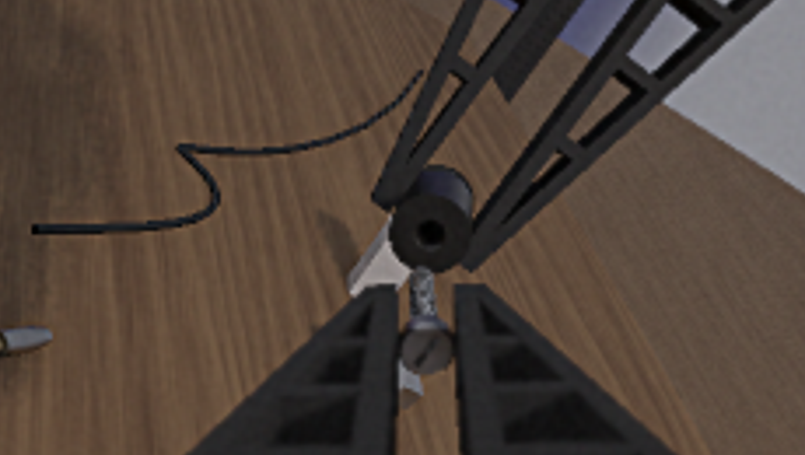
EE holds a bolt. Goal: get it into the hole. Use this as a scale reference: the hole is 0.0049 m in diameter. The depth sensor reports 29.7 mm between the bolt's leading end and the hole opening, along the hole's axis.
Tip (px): (420, 279)
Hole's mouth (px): (429, 234)
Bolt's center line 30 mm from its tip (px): (426, 344)
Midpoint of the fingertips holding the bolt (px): (426, 330)
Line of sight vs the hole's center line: 14 deg
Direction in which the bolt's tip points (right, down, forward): [-0.02, -0.35, 0.93]
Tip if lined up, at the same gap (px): (420, 281)
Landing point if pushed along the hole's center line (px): (430, 232)
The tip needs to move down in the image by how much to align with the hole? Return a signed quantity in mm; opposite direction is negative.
+0.3
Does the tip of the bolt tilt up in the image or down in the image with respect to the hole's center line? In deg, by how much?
Up, 1 deg
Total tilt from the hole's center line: 5 deg
